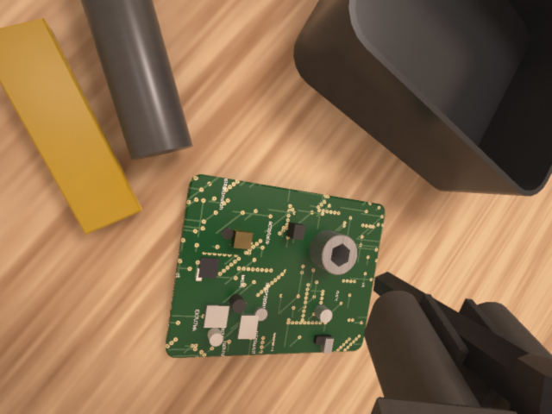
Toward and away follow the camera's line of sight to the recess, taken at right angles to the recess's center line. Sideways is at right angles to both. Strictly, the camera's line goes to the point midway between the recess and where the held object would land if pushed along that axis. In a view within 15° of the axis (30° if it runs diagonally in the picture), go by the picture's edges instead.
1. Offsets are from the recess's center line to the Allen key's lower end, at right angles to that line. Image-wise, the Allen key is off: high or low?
Low

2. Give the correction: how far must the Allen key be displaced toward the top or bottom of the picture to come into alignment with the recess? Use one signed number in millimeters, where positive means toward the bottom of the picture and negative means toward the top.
-3.3 mm

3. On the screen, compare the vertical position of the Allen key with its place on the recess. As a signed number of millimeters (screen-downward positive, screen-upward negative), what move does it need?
-3.3 mm

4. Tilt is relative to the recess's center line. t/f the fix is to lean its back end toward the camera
false

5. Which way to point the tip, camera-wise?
Toward the camera.

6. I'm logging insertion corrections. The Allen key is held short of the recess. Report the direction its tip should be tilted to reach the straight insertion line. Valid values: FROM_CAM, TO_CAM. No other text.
TO_CAM
